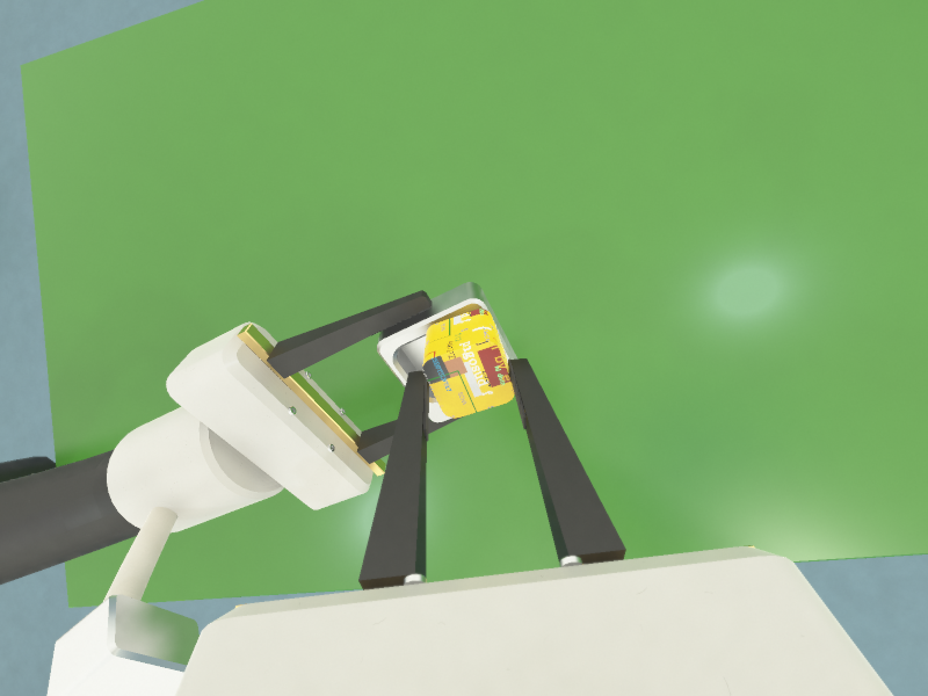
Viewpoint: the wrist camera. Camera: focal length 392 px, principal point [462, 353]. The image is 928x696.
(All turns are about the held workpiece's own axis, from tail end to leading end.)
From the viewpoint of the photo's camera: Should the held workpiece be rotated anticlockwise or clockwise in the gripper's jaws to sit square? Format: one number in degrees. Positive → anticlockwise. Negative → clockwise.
-14
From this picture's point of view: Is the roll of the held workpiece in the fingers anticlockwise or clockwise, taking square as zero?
Anticlockwise
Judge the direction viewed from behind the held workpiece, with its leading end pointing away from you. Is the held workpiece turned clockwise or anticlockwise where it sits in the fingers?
Anticlockwise
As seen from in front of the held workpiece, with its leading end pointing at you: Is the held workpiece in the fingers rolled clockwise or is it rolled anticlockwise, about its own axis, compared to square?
Clockwise
